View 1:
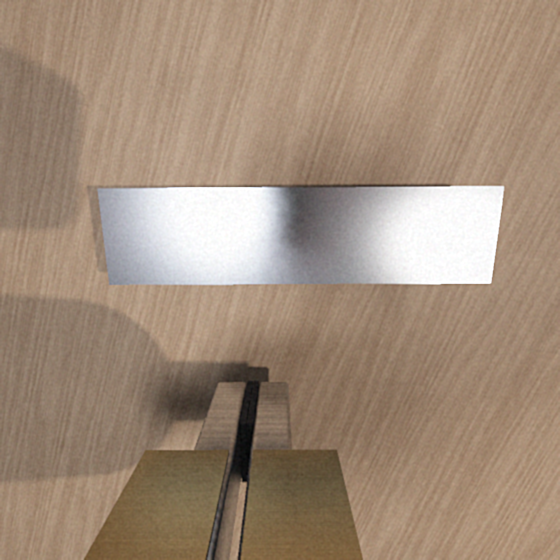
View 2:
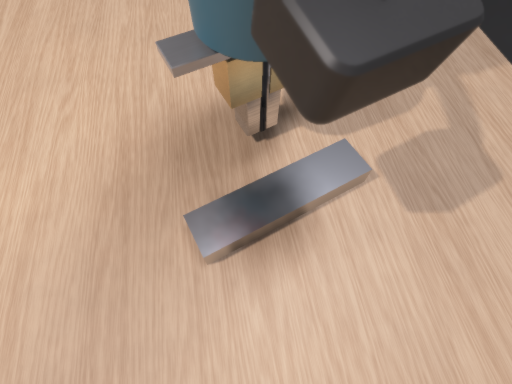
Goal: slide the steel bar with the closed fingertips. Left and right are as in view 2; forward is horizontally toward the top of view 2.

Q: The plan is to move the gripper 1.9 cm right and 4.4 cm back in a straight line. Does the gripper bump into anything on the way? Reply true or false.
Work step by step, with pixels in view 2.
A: Path of the gripper's tip: (256, 122) to (284, 172)
Height above the table: 1.0 cm to 1.0 cm
After 3.7 cm, a finger hits the steel bar at (300, 159).
Answer: true
